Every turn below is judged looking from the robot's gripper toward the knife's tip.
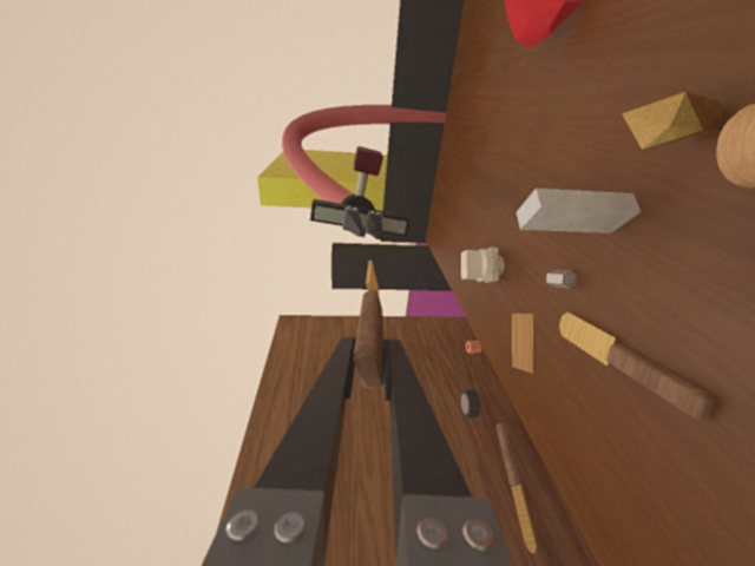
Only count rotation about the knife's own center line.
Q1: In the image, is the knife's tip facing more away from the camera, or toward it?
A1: Away
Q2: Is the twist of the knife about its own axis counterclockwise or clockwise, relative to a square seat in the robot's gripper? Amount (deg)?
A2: 16.3° counterclockwise
